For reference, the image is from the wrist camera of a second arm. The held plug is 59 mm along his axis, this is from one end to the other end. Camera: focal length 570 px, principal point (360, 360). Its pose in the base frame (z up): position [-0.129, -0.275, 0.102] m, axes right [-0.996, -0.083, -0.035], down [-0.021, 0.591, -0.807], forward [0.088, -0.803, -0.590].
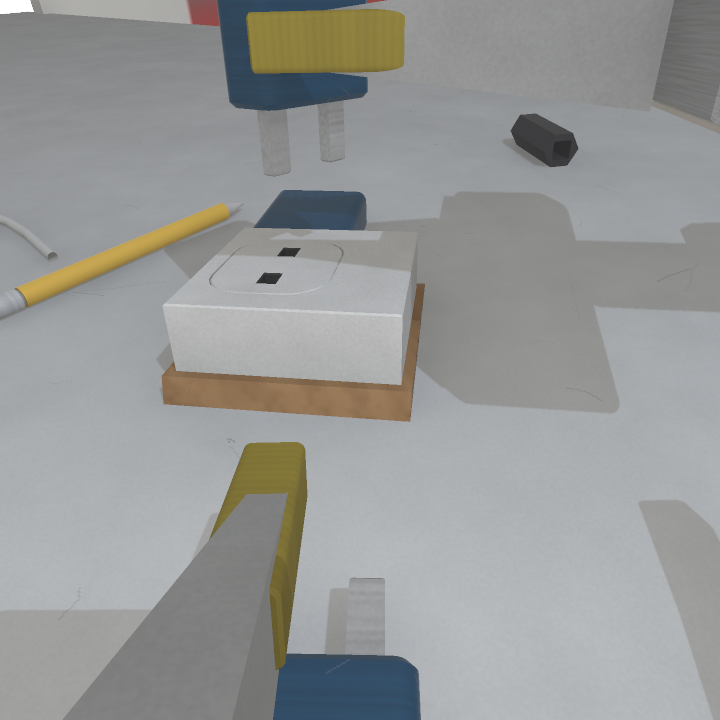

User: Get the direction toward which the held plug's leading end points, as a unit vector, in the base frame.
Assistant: [0.01, 0.10, -0.99]
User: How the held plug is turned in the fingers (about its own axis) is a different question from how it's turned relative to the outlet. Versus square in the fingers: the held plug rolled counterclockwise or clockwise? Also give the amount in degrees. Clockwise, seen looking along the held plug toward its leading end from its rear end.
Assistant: 31.2° clockwise
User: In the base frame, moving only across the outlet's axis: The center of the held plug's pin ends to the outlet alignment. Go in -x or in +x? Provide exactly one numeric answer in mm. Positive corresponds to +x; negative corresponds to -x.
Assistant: +9.8
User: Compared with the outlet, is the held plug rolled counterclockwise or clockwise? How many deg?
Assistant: 31.2° clockwise
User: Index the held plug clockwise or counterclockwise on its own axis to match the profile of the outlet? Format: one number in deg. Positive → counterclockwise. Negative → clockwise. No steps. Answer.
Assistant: +31.2
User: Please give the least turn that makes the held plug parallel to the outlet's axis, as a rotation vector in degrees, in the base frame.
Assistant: [0, 0, 0]
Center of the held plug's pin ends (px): (306, 166)
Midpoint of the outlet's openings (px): (279, 264)
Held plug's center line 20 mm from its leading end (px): (301, 87)
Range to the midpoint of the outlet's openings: 17.6 cm
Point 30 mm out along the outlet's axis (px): (270, 161)
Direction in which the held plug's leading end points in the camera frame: [0.02, 0.86, 0.50]
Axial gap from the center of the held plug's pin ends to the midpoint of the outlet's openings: 28.1 mm
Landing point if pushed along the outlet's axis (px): (312, 262)
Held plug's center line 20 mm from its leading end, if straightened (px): (301, 87)
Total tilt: 0.0°
